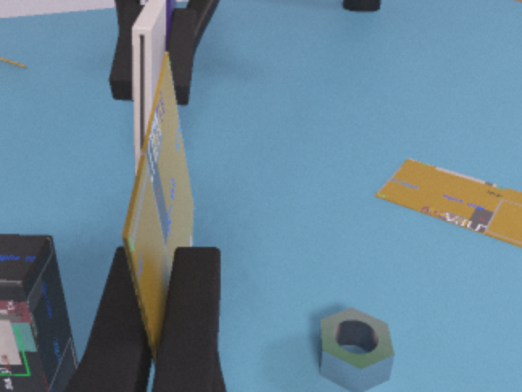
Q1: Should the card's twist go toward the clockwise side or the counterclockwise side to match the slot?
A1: clockwise
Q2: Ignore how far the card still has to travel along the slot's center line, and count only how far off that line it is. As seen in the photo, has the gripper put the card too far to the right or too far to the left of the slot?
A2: It has put it too far to the right.
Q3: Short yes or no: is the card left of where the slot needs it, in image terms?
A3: No
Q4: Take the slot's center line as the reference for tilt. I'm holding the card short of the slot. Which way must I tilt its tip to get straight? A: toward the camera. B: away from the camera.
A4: A
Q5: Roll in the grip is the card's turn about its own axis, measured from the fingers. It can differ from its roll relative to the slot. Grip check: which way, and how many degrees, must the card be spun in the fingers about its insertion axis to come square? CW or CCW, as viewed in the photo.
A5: CW 6°
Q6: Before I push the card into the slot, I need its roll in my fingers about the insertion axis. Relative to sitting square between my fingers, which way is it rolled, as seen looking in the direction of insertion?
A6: Counterclockwise
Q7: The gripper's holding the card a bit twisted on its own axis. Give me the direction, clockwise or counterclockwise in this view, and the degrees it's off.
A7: Counterclockwise, 6°
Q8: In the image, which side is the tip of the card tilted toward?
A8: Left
